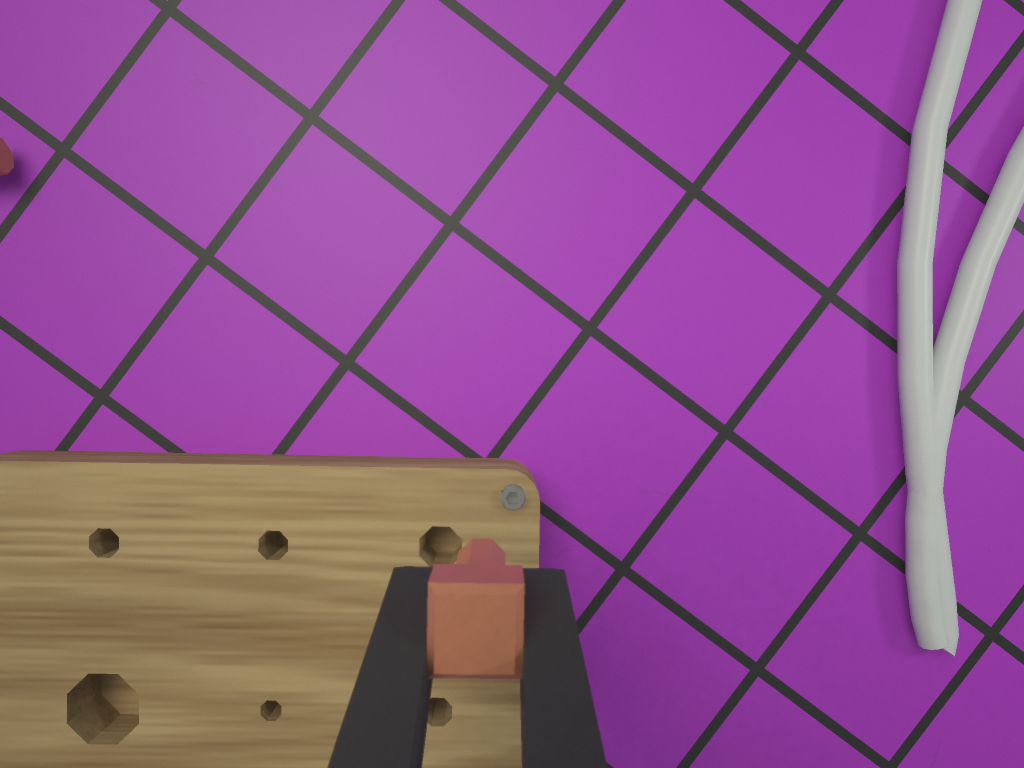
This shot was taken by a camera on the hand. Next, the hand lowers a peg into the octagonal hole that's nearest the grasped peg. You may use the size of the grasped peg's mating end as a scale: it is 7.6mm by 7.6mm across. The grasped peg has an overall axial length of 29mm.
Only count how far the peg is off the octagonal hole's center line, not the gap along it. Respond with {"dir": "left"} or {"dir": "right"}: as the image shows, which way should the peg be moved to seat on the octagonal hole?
{"dir": "left"}
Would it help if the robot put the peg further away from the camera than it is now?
Yes
